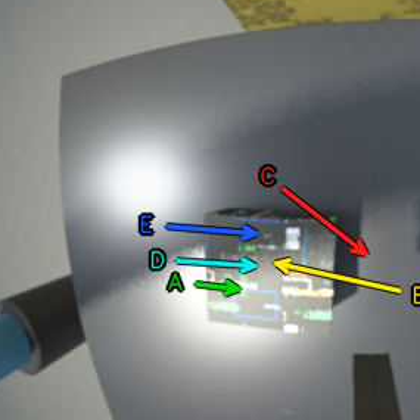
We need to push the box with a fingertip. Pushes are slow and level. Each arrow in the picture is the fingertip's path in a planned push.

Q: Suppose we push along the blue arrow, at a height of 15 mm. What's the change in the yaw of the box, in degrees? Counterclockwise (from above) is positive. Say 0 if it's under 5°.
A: -14
